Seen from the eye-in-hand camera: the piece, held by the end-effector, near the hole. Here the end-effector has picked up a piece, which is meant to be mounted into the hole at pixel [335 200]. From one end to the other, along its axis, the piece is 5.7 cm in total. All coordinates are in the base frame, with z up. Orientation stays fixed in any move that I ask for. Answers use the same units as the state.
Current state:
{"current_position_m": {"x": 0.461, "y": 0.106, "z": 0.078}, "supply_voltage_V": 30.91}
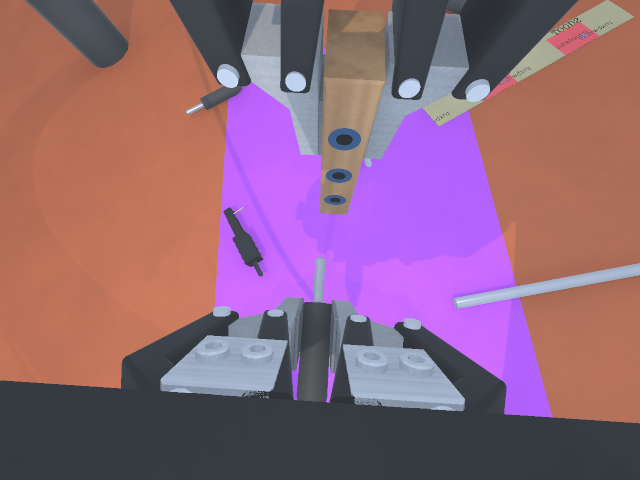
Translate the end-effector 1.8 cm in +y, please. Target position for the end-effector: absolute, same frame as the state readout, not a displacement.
{"x": 0.461, "y": 0.124, "z": 0.078}
